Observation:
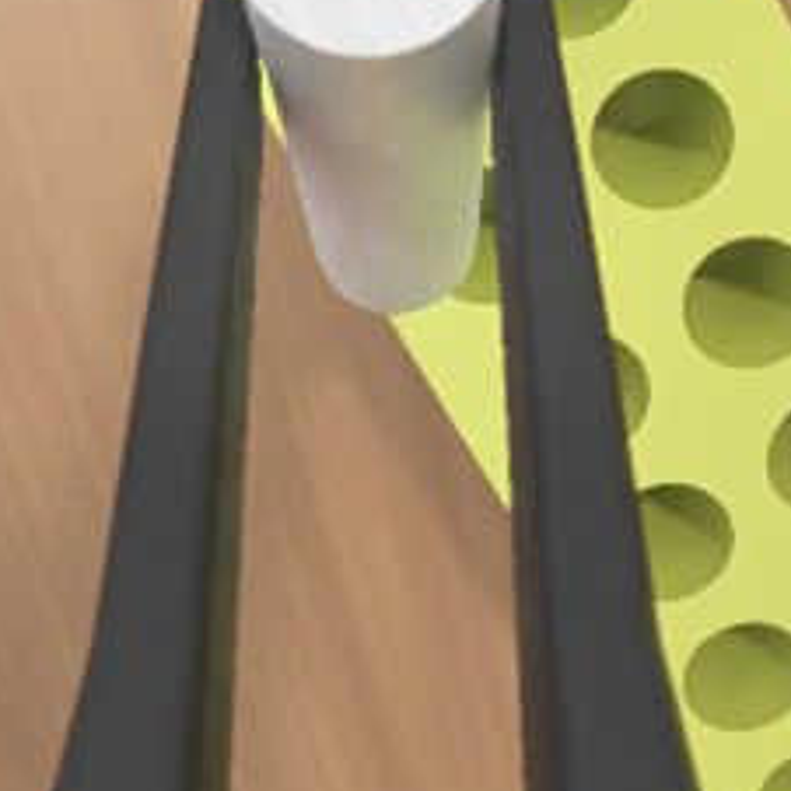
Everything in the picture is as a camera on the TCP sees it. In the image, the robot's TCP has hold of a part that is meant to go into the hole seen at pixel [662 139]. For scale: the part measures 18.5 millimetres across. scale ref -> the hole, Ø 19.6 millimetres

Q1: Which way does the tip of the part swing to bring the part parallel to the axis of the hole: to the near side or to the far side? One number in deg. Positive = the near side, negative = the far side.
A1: +30
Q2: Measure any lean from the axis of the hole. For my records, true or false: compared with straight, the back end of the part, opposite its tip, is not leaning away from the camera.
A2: True
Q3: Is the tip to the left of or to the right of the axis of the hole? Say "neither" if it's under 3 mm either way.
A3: left
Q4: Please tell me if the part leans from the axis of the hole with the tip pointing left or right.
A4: left
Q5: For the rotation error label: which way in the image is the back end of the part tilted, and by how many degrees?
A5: Right, 7°
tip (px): [395, 234]
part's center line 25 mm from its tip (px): [390, 178]
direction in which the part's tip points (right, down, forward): [0.03, 0.30, 0.95]
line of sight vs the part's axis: 13°
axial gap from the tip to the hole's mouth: 35 mm
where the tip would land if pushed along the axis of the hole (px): [396, 154]
